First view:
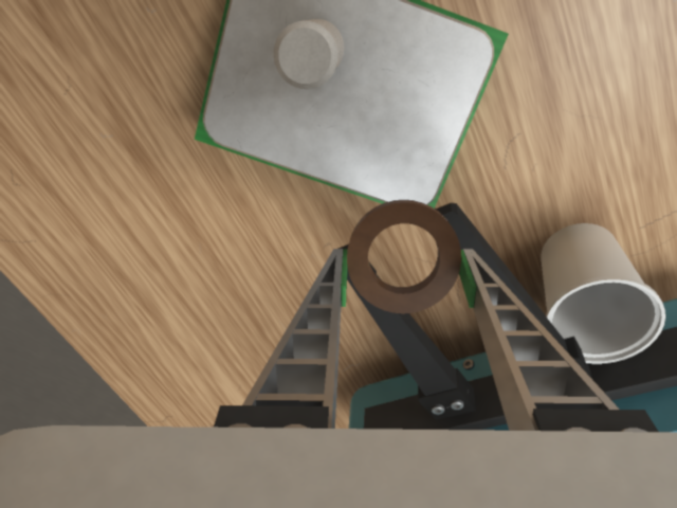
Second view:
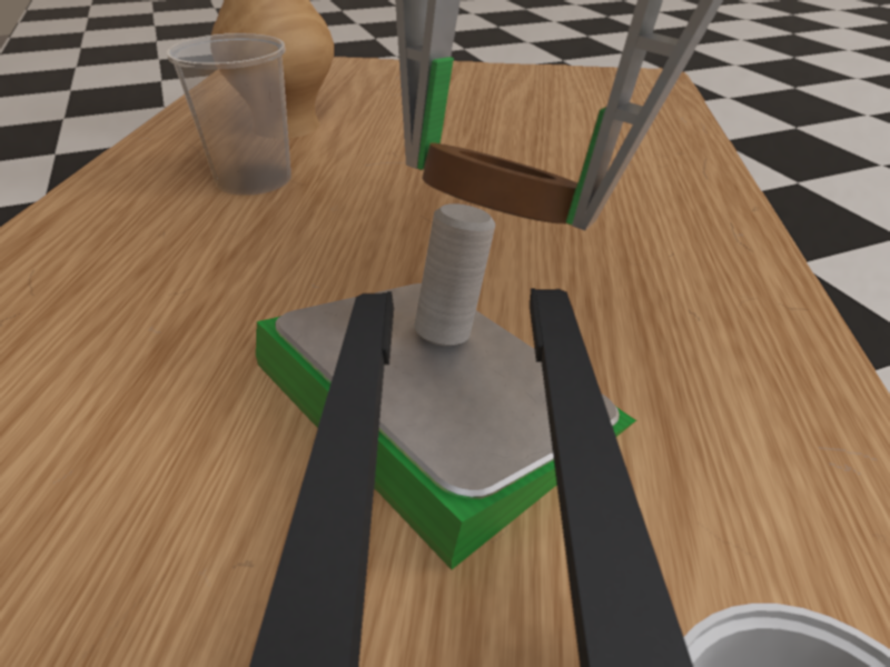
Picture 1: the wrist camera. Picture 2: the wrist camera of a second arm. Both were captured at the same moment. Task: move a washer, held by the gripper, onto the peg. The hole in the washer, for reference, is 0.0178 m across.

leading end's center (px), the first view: (402, 253)
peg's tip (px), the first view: (304, 56)
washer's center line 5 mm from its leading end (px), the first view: (403, 258)
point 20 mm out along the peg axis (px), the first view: (295, 62)
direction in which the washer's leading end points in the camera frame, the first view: [0.05, -0.23, 0.97]
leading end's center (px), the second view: (497, 199)
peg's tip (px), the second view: (465, 213)
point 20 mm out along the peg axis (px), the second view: (480, 138)
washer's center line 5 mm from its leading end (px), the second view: (505, 171)
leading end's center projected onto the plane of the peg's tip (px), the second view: (474, 303)
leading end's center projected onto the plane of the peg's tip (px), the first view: (399, 225)
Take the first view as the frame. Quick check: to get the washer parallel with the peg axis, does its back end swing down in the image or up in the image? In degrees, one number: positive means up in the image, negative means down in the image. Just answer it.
-10
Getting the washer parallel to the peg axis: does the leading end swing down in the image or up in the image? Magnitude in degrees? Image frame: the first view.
up, 10°
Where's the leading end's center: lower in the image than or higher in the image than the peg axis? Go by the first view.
lower
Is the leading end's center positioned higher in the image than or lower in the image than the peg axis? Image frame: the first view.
lower
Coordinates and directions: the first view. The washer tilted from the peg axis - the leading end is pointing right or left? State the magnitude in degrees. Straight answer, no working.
0°
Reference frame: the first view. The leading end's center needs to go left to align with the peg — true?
yes
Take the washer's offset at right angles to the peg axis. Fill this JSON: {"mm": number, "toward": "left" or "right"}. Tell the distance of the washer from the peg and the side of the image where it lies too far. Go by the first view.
{"mm": 26.3, "toward": "right"}
